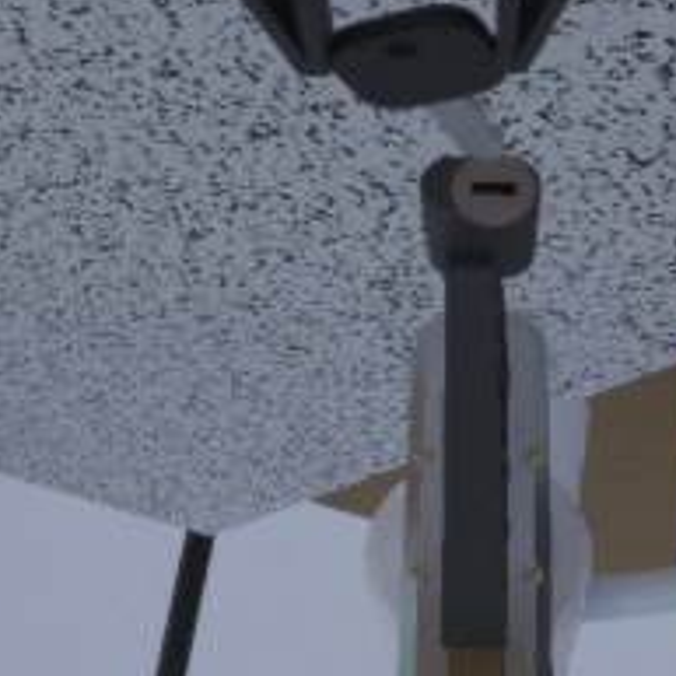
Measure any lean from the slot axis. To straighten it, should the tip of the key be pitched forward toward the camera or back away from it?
The tip should be pitched forward toward the camera.
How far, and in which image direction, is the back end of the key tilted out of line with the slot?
18° to the left
